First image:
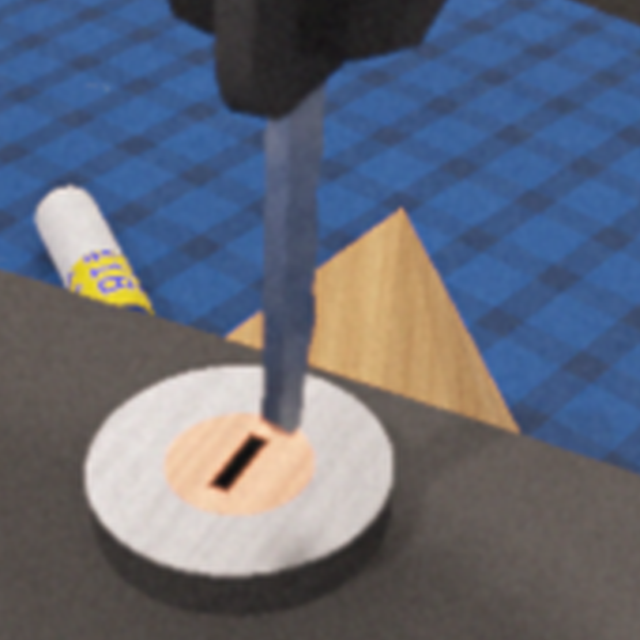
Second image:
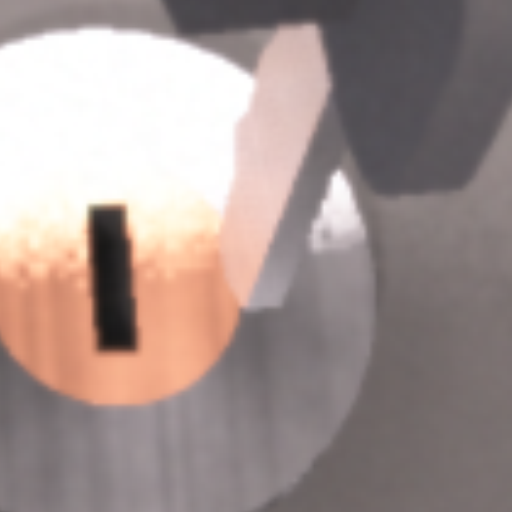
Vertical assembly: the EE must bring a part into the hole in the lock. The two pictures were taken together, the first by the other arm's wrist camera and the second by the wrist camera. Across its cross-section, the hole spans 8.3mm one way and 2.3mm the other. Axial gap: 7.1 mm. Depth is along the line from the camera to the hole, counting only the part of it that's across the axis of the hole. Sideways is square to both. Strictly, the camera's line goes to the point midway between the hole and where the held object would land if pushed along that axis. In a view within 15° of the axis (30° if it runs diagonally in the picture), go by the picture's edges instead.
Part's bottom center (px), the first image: (288, 427)
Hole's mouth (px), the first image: (239, 462)
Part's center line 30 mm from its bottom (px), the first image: (299, 107)
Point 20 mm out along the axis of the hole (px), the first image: (232, 282)
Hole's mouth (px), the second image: (111, 277)
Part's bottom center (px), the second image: (239, 255)
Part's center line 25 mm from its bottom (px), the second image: (315, 47)
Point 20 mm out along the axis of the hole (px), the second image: (158, 160)
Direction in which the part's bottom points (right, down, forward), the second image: [0.04, 0.51, 0.86]
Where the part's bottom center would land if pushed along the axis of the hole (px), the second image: (219, 293)
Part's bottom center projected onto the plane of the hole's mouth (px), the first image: (288, 488)
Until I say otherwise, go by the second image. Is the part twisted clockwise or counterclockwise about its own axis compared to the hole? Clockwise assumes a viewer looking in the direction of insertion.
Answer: Counterclockwise
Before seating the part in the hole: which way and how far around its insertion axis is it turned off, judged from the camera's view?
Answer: counterclockwise 5°
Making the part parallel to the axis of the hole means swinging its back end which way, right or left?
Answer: Right
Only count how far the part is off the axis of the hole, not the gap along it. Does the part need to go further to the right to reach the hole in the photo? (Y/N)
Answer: N
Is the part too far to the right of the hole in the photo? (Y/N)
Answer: Y
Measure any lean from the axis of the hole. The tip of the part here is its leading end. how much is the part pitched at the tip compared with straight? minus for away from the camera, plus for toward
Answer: +4°
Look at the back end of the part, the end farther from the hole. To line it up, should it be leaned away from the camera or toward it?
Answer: Toward it
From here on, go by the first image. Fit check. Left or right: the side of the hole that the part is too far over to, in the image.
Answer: Right
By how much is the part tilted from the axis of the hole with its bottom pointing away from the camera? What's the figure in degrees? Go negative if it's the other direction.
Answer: -4
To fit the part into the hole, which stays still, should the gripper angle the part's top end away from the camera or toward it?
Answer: Angle the top end 4 degrees toward the camera.
